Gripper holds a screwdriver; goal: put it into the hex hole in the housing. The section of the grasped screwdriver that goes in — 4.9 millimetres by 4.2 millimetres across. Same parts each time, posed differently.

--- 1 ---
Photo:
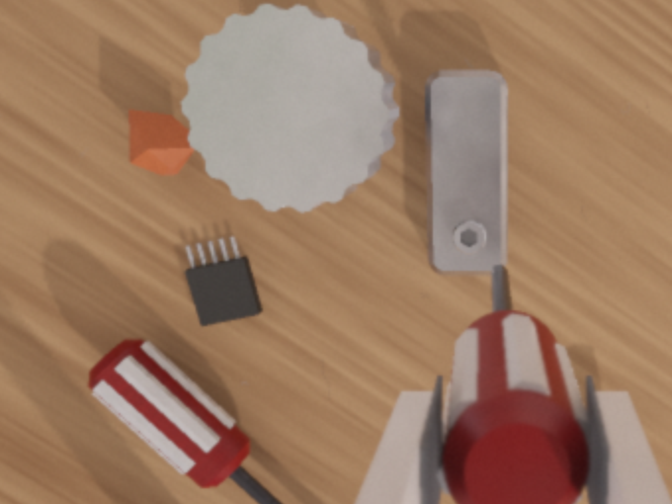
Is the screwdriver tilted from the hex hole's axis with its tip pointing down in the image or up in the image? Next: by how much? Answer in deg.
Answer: 0°
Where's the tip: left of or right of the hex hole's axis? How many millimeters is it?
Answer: 9.0 mm right
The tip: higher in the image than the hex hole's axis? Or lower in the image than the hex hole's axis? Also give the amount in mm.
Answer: 7.4 mm lower
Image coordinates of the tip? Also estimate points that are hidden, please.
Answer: [499, 271]
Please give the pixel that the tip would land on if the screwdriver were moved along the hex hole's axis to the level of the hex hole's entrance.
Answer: [500, 262]
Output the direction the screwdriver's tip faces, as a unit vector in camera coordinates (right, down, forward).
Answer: [-0.06, -0.20, 0.98]

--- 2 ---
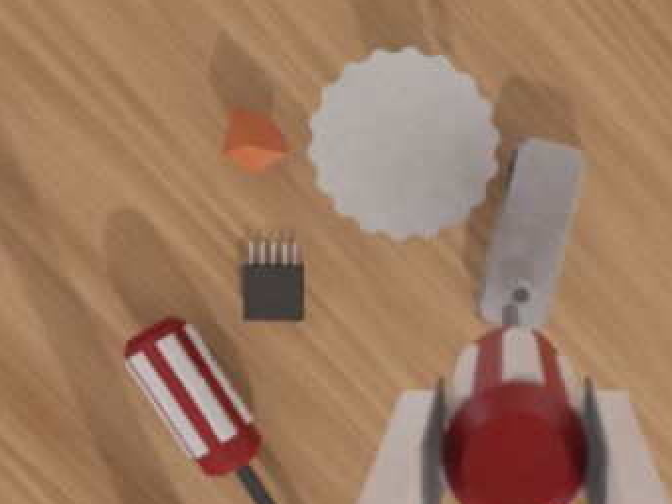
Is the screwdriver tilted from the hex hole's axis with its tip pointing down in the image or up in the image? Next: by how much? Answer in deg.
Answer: 2° down
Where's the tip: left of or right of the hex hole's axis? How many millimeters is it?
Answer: 3.7 mm left
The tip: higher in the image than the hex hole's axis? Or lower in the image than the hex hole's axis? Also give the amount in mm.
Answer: 0.3 mm lower
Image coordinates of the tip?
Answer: [509, 311]
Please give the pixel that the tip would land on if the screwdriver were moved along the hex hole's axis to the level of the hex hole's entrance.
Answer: [508, 296]
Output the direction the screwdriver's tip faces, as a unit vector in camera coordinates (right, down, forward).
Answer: [-0.03, -0.11, 0.99]

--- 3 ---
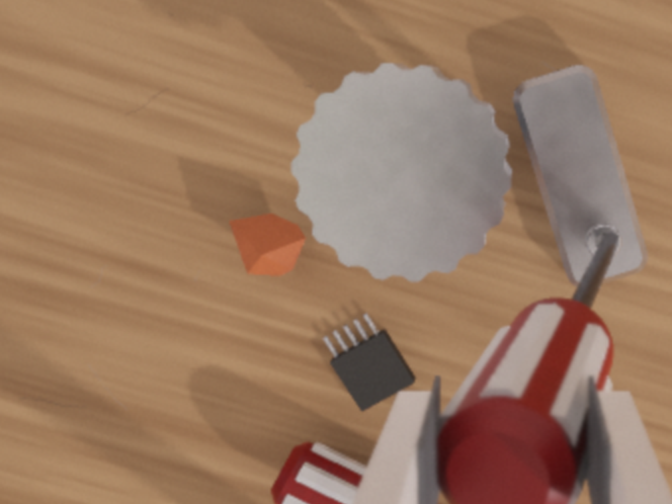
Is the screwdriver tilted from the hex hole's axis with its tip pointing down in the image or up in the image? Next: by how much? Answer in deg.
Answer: 4° up
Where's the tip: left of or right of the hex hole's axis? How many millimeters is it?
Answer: 1.8 mm right
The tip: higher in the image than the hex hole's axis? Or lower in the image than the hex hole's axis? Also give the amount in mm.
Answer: 1.0 mm higher
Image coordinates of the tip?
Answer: [611, 239]
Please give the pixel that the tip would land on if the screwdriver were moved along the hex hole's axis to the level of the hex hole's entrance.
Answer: [610, 238]
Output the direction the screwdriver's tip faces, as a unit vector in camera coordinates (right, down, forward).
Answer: [0.20, -0.28, 0.94]

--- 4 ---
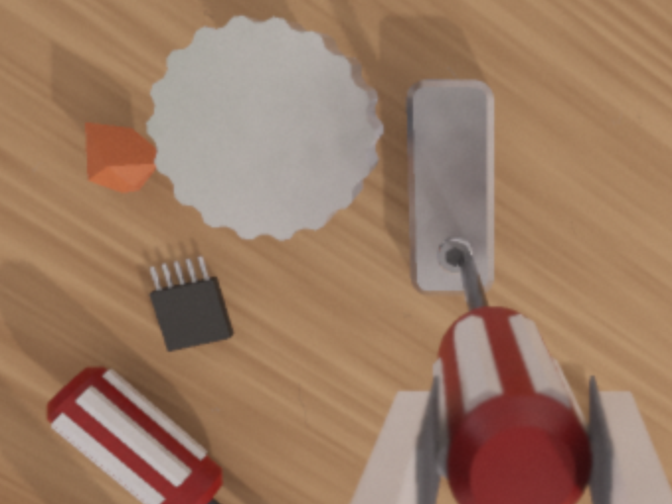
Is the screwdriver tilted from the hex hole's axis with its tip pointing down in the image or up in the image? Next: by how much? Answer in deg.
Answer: 0°
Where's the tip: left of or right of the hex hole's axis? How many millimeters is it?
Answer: 3.2 mm right
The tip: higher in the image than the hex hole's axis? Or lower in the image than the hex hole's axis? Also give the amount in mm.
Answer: 1.3 mm lower
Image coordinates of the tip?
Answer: [466, 261]
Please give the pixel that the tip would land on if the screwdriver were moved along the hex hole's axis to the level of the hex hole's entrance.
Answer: [466, 261]
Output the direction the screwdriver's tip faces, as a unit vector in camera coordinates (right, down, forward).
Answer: [-0.13, -0.23, 0.96]

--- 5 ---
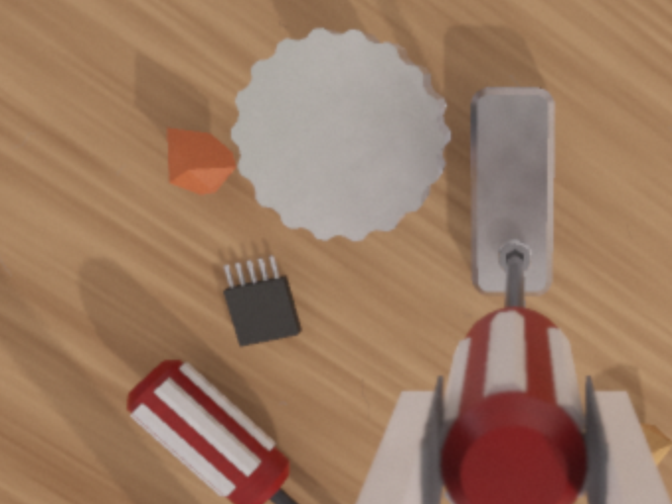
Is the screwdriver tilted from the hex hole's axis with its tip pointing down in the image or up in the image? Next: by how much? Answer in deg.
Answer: 0°
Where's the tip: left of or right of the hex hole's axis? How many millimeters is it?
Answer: 0.0 mm
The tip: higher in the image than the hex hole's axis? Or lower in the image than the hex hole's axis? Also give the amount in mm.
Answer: 0.0 mm
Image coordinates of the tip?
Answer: [514, 263]
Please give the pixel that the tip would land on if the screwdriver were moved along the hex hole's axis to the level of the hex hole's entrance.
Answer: [514, 258]
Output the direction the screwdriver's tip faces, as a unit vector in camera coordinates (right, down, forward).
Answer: [-0.02, -0.22, 0.98]

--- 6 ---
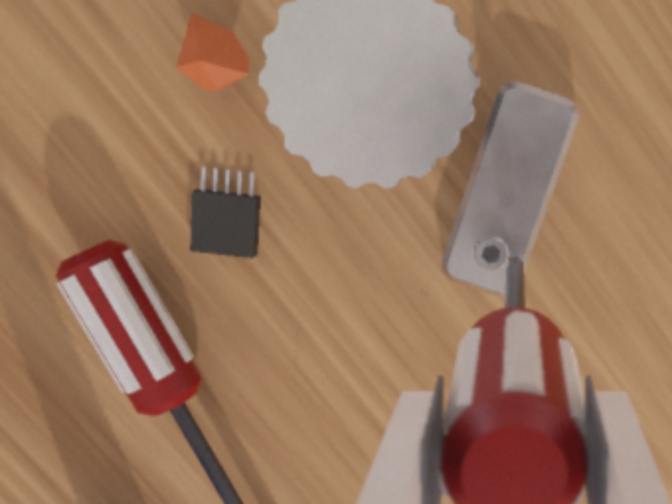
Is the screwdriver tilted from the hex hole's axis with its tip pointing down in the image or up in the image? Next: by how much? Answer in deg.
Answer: 0°
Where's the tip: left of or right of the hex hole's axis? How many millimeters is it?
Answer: 6.8 mm right
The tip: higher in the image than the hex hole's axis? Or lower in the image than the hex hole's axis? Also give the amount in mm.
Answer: 1.8 mm lower
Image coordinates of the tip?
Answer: [515, 263]
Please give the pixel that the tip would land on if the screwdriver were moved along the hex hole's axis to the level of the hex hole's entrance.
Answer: [515, 260]
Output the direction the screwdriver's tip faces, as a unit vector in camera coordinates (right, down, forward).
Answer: [-0.02, -0.22, 0.98]

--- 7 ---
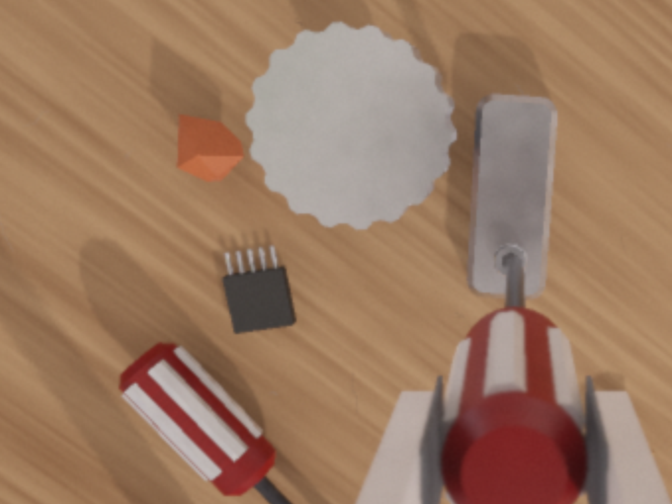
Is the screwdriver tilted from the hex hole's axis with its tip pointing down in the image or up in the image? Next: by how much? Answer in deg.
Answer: 2° up
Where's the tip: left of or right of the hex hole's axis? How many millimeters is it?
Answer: 1.3 mm right
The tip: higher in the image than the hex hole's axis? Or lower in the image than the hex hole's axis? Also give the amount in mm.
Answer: 1.7 mm higher
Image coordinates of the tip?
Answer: [515, 263]
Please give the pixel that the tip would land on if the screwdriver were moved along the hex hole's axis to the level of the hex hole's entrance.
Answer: [514, 255]
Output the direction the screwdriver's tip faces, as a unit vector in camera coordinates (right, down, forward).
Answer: [-0.02, -0.22, 0.98]

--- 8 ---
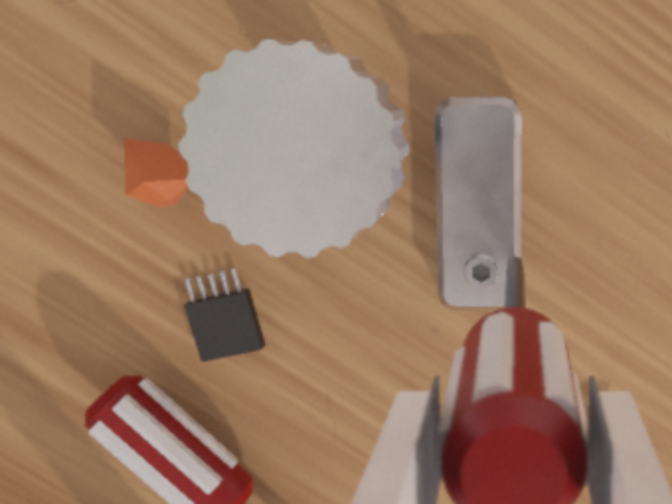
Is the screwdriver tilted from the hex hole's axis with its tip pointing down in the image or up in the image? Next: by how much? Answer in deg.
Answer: 0°
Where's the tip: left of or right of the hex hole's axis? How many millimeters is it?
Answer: 9.5 mm right
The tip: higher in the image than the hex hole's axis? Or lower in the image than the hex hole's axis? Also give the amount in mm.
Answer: 2.5 mm higher
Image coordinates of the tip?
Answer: [515, 263]
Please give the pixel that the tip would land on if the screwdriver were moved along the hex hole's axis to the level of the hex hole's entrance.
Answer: [515, 263]
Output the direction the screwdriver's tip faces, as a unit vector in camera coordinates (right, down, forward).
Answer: [-0.02, -0.22, 0.98]
